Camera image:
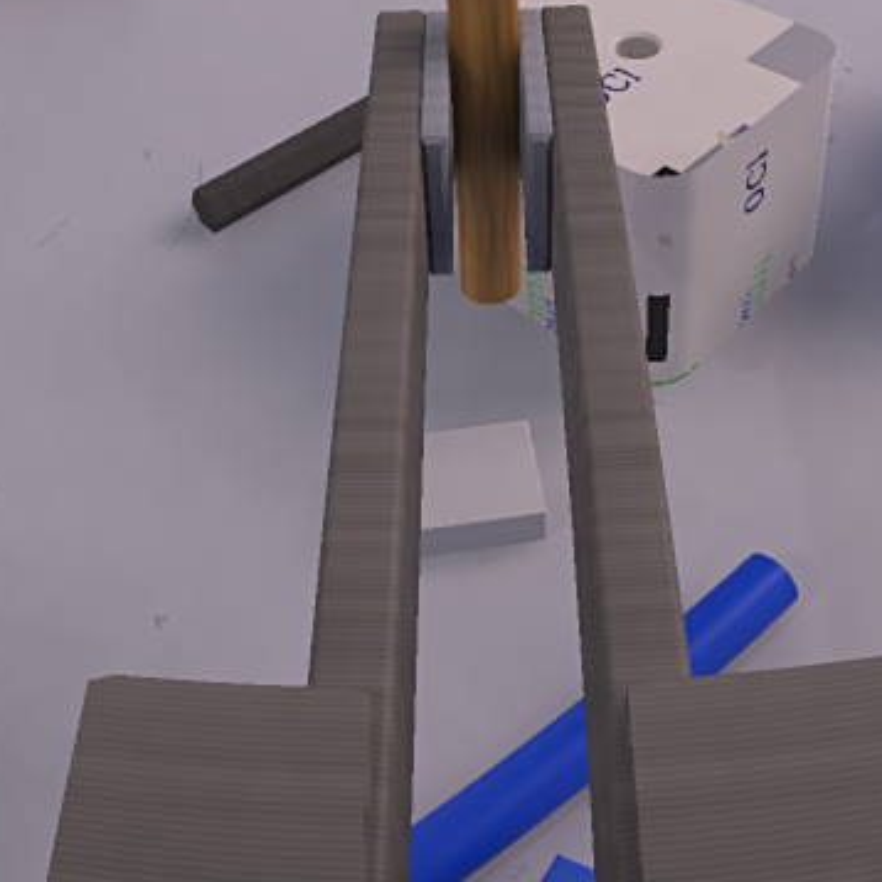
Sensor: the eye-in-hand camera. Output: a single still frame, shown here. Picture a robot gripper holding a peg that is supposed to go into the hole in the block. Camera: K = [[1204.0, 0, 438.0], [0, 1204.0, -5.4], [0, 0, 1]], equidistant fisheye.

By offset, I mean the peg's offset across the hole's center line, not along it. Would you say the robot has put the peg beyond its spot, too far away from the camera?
No

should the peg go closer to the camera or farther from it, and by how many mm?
farther from the camera, 58.6 mm

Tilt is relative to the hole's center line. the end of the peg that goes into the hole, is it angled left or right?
left

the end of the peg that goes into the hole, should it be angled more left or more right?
right

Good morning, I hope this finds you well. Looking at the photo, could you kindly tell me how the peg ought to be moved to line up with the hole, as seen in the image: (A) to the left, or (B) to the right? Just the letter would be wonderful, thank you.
B

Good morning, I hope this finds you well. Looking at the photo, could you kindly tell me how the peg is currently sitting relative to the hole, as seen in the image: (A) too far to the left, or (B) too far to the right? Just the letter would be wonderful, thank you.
A
